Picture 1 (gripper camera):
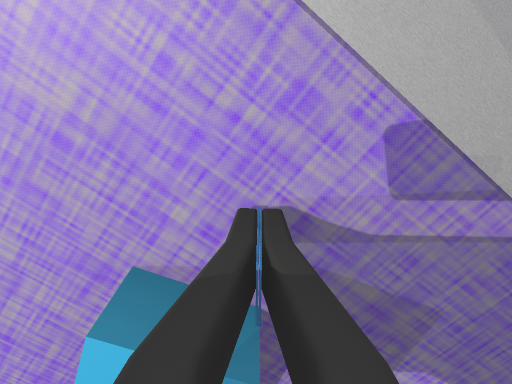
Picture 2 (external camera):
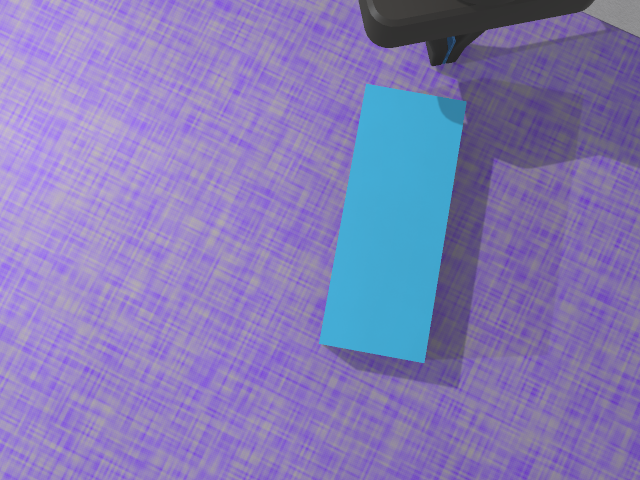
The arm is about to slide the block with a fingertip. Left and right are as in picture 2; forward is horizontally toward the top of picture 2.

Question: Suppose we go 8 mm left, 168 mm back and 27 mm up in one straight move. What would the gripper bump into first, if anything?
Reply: The block
